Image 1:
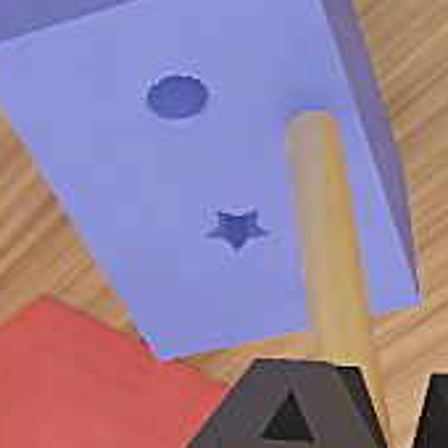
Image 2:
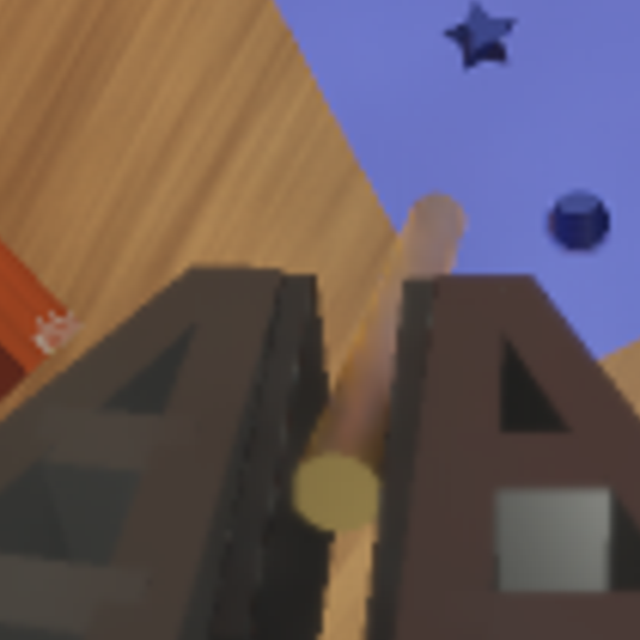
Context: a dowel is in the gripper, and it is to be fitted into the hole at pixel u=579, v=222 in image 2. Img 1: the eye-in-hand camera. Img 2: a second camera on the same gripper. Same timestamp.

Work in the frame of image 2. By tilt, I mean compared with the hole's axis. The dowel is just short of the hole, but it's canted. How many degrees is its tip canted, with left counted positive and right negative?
-2°
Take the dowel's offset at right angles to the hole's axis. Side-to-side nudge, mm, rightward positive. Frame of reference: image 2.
10 mm
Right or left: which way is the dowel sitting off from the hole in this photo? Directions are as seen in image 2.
left
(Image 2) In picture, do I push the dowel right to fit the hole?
Yes
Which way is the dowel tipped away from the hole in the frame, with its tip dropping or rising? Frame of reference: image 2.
rising
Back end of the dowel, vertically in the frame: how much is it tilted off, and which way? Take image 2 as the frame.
4°, down
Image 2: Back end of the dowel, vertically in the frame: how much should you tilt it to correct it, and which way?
4°, up
